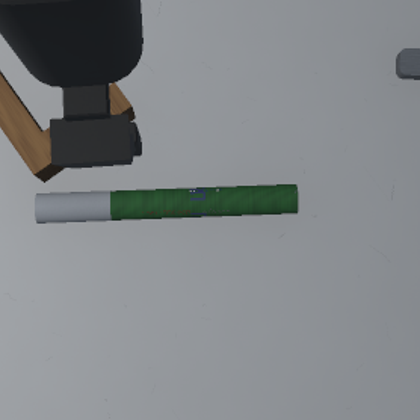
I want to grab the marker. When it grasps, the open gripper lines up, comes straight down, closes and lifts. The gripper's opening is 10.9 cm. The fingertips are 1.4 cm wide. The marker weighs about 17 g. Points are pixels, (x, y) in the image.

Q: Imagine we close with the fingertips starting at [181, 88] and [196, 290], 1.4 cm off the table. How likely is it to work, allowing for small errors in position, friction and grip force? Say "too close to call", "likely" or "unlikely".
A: unlikely
